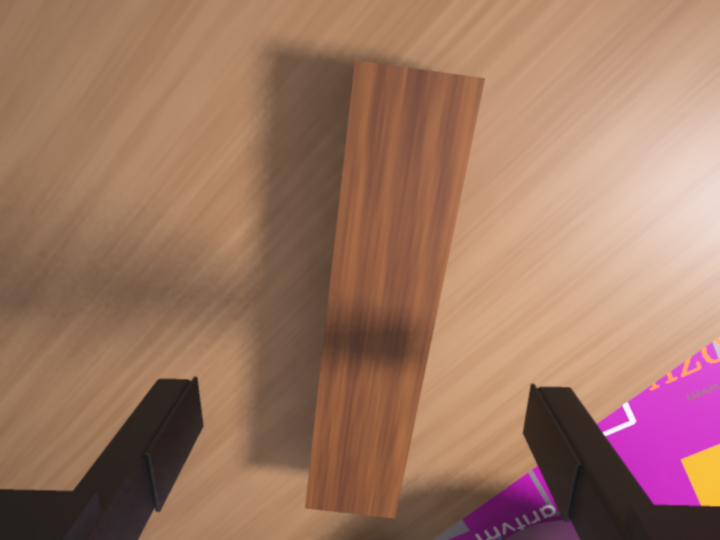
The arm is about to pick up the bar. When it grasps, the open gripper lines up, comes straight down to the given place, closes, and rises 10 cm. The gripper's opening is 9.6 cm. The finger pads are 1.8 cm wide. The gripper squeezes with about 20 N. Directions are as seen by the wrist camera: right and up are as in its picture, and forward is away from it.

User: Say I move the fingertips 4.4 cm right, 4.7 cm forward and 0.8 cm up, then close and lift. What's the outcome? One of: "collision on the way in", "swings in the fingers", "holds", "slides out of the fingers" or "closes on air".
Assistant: collision on the way in

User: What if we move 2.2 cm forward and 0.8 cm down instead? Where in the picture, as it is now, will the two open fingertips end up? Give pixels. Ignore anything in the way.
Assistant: [223, 405] and [502, 411]

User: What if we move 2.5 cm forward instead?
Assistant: [225, 381] and [499, 387]

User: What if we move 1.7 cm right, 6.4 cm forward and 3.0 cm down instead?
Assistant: [290, 426] and [510, 431]

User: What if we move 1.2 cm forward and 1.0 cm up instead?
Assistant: [214, 360] and [512, 366]
